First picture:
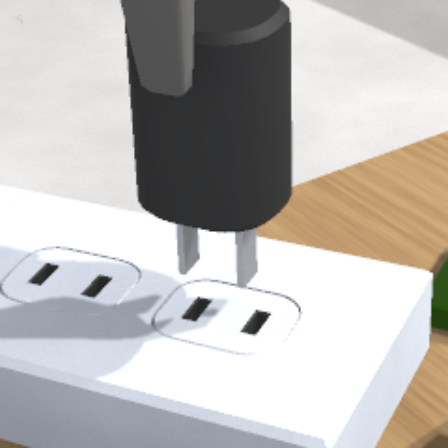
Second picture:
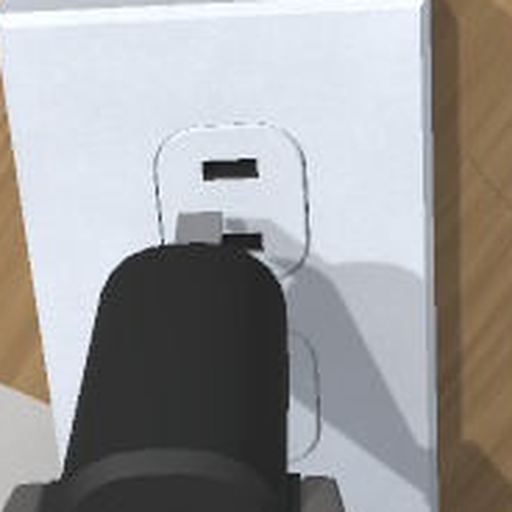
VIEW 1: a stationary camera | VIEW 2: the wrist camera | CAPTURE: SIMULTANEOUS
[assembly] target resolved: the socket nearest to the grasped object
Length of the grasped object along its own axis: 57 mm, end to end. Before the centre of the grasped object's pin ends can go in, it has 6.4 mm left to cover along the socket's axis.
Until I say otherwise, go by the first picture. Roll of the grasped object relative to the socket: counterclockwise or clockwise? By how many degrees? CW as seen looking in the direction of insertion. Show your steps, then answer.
Across its tip, its midline runs from [186, 266] to [250, 281]
Matched to the socket, that would run from [185, 267] to [251, 281]
So it's rolled about 1° clockwise
So: 1° clockwise

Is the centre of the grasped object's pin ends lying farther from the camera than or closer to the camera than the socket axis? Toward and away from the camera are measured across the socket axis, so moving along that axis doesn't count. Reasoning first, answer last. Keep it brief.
The first picture: tip at [218, 274], socket at [226, 315]
The second picture: tip at [203, 252], socket at [233, 206]
Let g be the gap along the axis, d the offset away from the first picture's camera, and s the offset to the right in the first picture
s ≈ -1.2 mm
In the first picture it looks 8.2 mm out along the axis: 0.82 g + 0.57 d = 8.2
In the second picture it looks -3.8 mm across the axis (right is positive): -0.84 d - 0.54 s = -3.8
Solving: g = 6.3 mm, d = 5.3 mm
So: farther

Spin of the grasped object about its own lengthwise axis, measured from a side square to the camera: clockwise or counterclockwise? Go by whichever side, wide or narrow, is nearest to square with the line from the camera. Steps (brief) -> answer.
Across its tip, its midline runs from [186, 266] to [250, 281]
Square to the camera, that would run from [182, 275] to [254, 272]
So it's rolled about 27° clockwise
So: clockwise
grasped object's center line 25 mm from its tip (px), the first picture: [213, 163]
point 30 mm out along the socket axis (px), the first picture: [220, 182]
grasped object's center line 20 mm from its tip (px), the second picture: [193, 342]
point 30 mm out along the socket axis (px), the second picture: [223, 338]
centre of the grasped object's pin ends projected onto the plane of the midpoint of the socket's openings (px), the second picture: [206, 227]
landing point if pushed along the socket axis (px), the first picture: [219, 300]

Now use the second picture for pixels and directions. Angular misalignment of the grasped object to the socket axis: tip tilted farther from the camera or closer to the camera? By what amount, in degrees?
0°

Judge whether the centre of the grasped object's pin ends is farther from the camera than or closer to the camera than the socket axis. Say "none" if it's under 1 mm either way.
farther

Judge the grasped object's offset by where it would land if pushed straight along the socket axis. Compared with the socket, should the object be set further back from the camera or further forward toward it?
Further forward
